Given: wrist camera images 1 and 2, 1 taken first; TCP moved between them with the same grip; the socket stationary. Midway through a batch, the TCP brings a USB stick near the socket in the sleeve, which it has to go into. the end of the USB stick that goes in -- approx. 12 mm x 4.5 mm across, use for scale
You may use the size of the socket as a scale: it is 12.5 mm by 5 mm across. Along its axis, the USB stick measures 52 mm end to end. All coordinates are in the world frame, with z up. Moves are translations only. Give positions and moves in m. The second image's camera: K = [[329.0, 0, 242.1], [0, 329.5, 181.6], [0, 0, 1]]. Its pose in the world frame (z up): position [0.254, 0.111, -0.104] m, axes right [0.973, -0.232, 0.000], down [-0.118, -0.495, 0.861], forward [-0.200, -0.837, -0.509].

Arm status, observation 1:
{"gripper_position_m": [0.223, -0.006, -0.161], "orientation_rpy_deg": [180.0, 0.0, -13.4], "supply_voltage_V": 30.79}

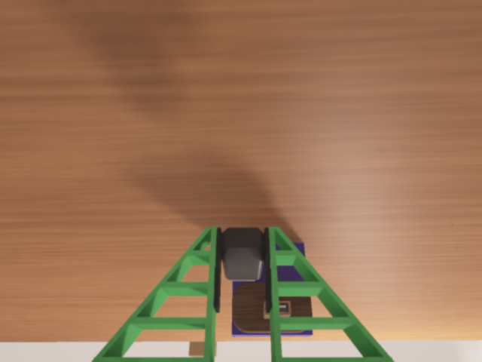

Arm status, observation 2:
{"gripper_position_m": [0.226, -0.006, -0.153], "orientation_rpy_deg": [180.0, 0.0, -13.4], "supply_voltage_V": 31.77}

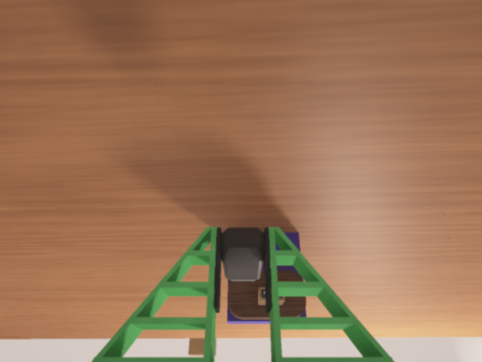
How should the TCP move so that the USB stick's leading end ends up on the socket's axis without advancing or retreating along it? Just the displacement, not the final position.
[0.017, -0.004, 0.000]
